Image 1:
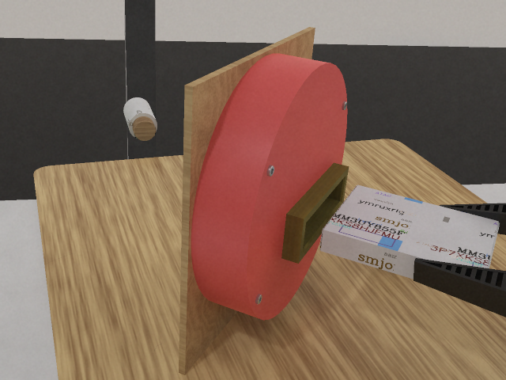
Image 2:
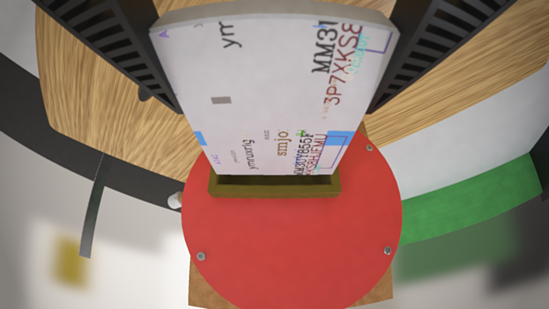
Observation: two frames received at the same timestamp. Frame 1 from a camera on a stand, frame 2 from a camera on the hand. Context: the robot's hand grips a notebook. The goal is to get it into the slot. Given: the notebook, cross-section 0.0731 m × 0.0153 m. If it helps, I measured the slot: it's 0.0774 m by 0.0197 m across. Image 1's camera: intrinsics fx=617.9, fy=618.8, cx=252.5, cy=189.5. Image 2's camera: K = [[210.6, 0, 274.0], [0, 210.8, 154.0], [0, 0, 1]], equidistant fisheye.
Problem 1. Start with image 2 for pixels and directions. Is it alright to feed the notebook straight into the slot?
Yes. It's lined up and straight, so guide it straight in.
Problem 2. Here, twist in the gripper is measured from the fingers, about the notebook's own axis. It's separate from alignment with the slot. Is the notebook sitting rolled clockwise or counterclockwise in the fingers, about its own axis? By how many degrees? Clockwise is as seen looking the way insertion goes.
0°
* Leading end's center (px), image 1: (338, 215)
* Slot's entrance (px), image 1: (325, 211)
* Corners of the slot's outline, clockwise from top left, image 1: (345, 177), (341, 201), (303, 250), (306, 223)
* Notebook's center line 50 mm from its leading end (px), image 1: (413, 236)
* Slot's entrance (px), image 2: (274, 170)
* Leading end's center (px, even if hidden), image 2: (274, 164)
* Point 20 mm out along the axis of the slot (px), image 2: (274, 156)
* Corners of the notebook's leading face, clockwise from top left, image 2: (220, 155), (328, 155), (330, 173), (218, 173)
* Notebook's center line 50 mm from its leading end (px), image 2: (274, 112)
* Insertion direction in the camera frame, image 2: [0.00, 0.50, 0.87]
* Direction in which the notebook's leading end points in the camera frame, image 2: [0.00, 0.50, 0.87]
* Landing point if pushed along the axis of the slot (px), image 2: (274, 170)
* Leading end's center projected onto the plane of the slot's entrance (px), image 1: (325, 211)
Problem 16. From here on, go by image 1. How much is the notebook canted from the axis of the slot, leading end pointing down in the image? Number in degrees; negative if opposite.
0
